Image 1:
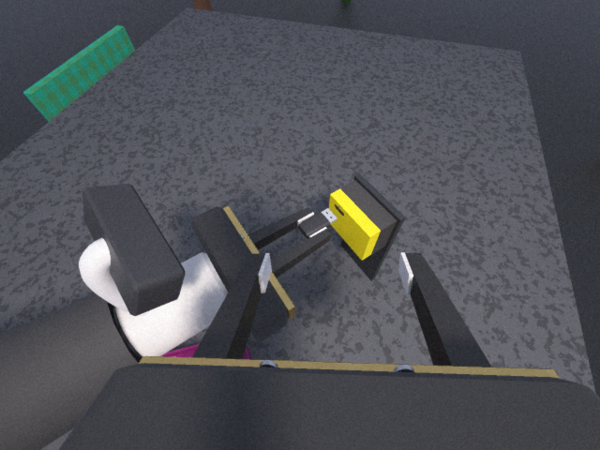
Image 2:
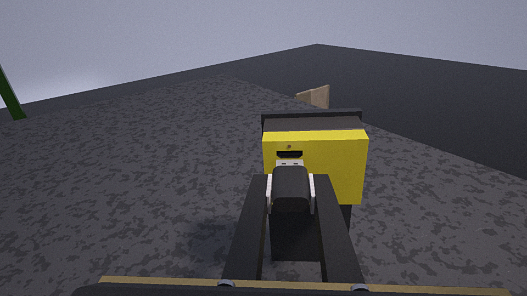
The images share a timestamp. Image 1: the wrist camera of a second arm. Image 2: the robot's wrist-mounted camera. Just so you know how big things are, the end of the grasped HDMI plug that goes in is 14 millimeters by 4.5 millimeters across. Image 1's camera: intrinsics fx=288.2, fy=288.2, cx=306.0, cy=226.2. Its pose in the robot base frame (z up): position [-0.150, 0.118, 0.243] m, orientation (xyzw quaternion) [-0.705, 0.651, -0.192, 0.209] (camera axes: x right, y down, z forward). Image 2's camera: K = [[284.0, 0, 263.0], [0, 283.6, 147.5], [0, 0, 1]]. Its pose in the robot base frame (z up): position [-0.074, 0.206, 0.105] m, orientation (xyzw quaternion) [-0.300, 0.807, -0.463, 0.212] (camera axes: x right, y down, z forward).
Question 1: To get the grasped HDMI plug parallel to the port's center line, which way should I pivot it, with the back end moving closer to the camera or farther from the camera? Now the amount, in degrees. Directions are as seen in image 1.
0°

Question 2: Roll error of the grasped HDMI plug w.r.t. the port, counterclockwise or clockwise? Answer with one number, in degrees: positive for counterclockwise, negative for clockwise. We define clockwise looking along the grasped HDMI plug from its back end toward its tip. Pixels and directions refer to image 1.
-1

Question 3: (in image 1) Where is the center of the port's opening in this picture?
(339, 210)

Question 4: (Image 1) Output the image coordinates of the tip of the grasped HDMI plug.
(332, 214)

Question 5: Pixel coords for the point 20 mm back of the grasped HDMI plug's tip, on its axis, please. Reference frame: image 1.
(315, 224)

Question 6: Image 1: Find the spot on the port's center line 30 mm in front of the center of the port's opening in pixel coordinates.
(312, 225)

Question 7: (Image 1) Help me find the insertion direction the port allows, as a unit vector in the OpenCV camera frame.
[0.83, -0.47, 0.30]

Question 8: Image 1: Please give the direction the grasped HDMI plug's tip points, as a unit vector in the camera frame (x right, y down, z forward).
[0.82, -0.48, 0.31]

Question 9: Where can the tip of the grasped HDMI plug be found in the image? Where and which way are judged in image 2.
(289, 163)

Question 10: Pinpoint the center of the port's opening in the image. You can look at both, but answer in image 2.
(289, 154)

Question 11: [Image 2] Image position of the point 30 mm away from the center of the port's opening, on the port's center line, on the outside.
(289, 187)

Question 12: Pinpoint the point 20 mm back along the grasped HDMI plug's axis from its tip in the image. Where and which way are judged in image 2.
(290, 185)

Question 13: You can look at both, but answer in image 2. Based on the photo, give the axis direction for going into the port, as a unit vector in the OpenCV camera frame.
[0.08, -0.49, 0.87]

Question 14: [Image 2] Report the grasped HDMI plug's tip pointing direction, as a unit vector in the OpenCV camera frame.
[0.06, -0.49, 0.87]

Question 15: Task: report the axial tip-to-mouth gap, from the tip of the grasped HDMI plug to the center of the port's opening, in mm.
7.4

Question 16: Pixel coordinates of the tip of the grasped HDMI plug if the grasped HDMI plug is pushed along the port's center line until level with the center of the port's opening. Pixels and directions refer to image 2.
(289, 155)

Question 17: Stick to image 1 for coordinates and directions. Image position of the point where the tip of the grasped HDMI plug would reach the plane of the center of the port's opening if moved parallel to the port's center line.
(338, 210)

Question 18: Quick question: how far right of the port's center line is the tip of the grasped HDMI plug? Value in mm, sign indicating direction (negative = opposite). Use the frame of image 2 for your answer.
0.0
